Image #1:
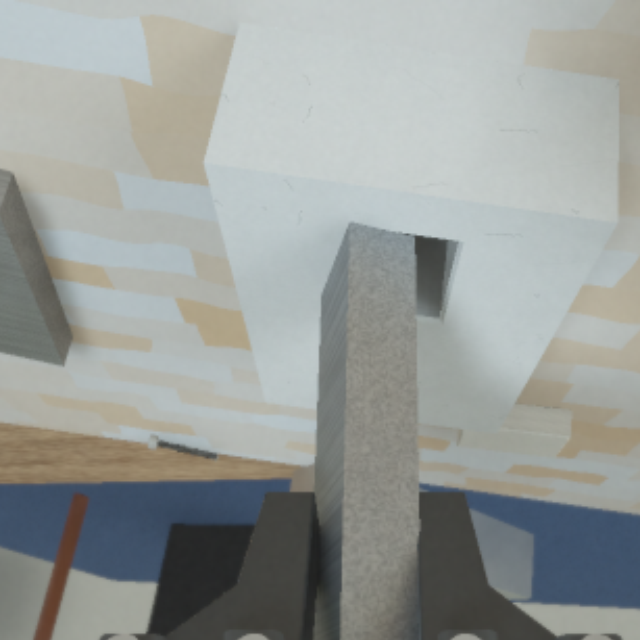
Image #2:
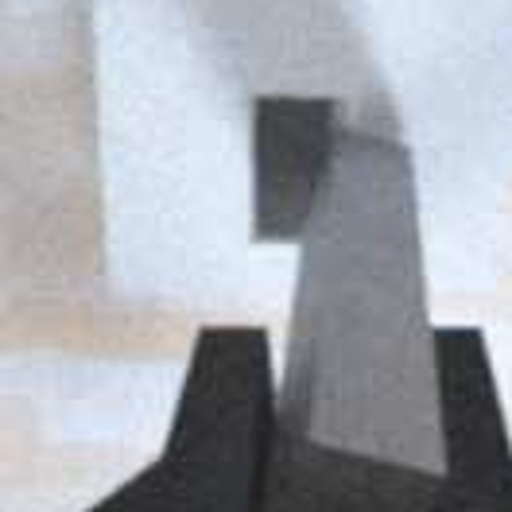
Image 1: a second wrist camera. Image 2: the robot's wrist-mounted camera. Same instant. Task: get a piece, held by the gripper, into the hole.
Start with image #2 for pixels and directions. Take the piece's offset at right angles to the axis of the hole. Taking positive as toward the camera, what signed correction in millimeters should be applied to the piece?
+5.1 mm

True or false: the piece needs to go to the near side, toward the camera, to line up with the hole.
True

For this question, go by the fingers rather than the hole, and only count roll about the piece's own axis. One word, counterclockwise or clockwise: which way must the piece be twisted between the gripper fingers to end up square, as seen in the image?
counterclockwise

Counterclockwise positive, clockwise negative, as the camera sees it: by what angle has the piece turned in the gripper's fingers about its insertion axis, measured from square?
-18°

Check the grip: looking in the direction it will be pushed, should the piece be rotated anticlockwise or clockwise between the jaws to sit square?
It should be rotated anticlockwise between the jaws.

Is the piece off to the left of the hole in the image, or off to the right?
It's off to the right.

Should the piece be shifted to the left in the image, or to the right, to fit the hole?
It should be shifted to the left.

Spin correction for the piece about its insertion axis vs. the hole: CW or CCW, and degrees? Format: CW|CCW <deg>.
CCW 15

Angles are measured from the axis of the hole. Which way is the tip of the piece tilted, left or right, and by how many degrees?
Right, 7 degrees
